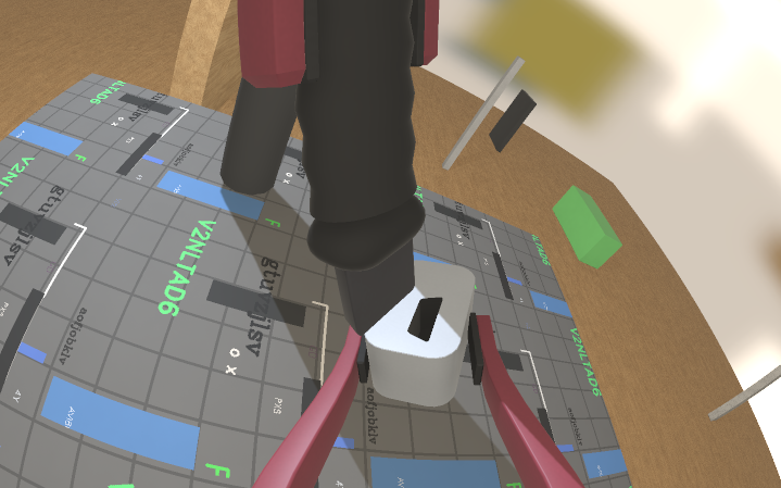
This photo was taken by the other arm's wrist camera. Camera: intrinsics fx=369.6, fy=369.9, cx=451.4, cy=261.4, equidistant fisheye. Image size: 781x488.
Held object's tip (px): [378, 305]
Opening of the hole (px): [425, 316]
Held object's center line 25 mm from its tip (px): [365, 203]
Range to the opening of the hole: 11.3 cm
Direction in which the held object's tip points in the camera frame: [-0.01, 0.83, 0.56]
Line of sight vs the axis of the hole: 47°
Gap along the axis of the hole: 22.4 mm
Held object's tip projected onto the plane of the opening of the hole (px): [385, 368]

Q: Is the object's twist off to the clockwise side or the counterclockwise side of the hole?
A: clockwise

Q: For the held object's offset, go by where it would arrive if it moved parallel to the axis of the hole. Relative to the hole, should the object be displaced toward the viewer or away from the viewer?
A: Away from the viewer

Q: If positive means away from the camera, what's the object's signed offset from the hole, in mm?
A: -19.9 mm
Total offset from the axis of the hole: 23.2 mm
